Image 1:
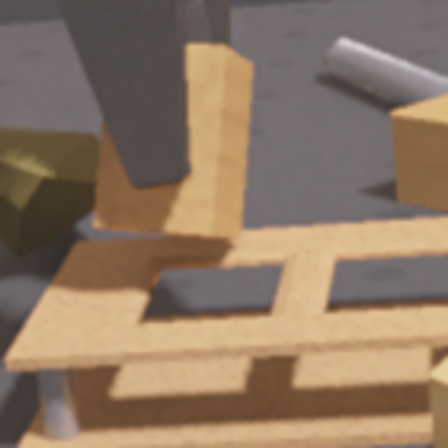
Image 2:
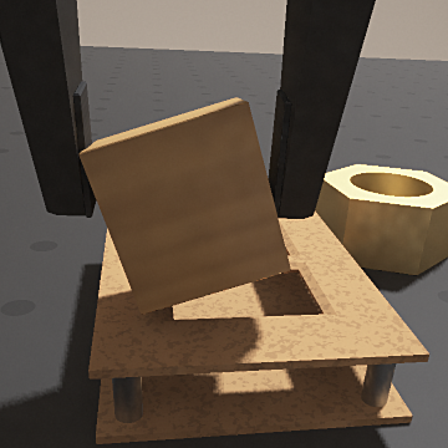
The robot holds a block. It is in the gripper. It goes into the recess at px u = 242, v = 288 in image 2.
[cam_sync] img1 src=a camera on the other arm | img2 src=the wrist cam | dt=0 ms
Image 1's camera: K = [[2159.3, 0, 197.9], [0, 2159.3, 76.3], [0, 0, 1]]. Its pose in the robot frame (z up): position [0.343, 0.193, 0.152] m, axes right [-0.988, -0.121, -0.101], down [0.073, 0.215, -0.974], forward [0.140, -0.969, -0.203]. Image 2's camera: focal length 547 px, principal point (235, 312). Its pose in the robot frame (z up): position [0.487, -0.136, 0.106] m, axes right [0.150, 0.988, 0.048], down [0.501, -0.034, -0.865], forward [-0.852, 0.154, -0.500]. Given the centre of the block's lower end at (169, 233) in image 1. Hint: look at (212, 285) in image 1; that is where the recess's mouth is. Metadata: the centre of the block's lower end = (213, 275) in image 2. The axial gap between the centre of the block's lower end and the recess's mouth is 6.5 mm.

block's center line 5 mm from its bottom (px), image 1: (171, 201)
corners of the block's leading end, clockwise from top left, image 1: (93, 227), (212, 236), (240, 239), (130, 231)
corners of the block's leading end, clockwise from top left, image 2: (147, 280), (275, 241), (291, 270), (141, 315)
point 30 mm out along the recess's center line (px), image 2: (251, 139)
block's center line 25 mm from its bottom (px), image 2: (170, 141)
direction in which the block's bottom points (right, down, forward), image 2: [0.27, 0.87, 0.40]
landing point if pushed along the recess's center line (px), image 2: (212, 306)
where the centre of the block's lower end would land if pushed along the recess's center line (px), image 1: (173, 274)

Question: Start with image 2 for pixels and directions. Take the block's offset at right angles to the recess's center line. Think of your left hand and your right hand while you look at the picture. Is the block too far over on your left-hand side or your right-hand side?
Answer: It's too far over on the left-hand side.

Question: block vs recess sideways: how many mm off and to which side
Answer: 5.8 mm, left

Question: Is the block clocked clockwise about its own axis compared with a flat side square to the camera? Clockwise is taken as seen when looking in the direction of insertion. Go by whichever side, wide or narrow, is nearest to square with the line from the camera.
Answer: yes

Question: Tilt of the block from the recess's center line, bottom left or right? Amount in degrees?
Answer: right, 19°

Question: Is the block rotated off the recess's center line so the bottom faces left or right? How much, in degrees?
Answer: right, 19°

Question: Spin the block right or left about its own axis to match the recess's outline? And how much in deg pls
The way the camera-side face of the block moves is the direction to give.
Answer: right, 3°

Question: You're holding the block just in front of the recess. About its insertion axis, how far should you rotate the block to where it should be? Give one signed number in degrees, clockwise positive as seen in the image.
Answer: -3°

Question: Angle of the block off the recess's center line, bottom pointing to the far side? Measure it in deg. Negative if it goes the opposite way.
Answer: -5

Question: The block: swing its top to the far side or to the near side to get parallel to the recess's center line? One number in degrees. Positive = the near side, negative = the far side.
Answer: 5

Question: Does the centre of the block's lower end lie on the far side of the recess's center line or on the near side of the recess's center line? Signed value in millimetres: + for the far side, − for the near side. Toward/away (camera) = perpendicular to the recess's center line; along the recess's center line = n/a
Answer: -8.0

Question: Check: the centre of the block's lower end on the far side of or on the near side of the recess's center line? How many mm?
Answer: near side, 8.0 mm

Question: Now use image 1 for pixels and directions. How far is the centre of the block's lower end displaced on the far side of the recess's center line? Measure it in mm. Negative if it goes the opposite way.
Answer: 8.0

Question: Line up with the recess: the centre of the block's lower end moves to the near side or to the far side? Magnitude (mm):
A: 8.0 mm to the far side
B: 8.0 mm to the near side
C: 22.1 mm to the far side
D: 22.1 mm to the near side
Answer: B
